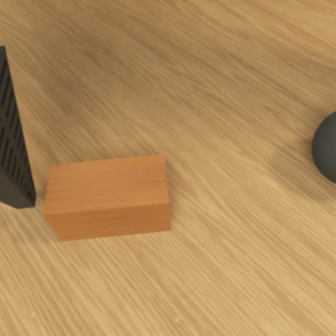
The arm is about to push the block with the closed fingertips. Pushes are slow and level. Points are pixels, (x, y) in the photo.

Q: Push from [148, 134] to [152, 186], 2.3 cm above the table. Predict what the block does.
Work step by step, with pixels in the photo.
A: In the photo, it goes mostly down.
The center of mass is at [111, 198]. Projected to the push's height, it's at [110, 194].
The push's line passes right of the center of mass.
Pushing down, right of the center of mass, turns it clockwise.
Answer: It slides, and turns clockwise by about 25° (seen from above).
